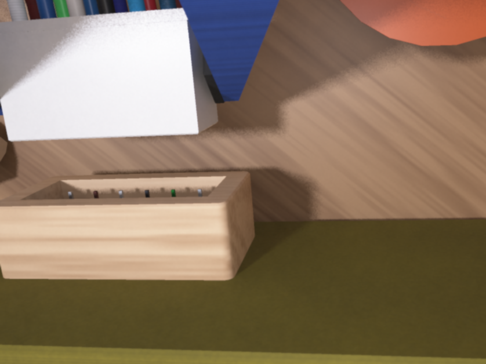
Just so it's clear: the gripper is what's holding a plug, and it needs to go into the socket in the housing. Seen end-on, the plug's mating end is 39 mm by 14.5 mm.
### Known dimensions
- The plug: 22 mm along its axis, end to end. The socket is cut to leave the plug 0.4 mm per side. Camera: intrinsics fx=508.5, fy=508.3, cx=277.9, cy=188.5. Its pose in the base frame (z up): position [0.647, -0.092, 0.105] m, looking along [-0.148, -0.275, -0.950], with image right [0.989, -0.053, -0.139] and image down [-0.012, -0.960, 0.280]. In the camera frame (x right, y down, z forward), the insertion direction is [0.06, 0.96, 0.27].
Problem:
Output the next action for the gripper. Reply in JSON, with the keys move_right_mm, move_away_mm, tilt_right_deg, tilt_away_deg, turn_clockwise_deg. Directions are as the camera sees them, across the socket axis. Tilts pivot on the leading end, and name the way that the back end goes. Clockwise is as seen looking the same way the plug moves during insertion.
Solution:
{"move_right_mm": 0.2, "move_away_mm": 0.1, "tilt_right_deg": 0, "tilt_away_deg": 0, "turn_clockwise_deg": 0}

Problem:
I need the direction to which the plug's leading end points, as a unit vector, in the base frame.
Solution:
[0.01, -1.00, 0.01]

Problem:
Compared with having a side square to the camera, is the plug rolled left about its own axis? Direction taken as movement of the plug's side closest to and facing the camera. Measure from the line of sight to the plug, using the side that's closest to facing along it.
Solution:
Yes

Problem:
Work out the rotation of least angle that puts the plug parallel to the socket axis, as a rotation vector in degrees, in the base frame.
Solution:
[0, 0, 0]

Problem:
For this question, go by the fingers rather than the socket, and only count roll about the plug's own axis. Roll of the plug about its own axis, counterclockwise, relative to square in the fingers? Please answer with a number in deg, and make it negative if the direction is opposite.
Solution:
-7.7

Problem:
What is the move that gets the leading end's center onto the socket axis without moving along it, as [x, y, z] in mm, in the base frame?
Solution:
[0.2, 0.0, -0.2]

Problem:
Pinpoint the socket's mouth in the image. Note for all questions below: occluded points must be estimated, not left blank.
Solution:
(127, 187)

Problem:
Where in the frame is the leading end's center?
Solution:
(117, 131)

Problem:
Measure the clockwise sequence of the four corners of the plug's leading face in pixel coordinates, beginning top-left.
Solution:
(8, 141), (50, 129), (218, 122), (198, 134)

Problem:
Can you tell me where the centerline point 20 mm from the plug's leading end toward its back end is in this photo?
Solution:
(102, 30)

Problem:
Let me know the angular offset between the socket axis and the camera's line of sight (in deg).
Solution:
75.9 degrees

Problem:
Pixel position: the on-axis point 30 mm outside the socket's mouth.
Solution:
(105, 41)

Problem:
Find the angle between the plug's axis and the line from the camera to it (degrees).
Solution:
82.4 degrees

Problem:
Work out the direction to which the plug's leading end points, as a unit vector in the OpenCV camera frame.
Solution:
[0.06, 0.96, 0.27]

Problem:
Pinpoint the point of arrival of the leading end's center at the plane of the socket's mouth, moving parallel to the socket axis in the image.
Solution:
(125, 187)

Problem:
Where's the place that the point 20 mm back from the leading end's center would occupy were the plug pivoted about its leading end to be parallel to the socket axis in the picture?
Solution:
(102, 30)

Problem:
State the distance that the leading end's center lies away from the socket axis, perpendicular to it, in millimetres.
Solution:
0.3 mm
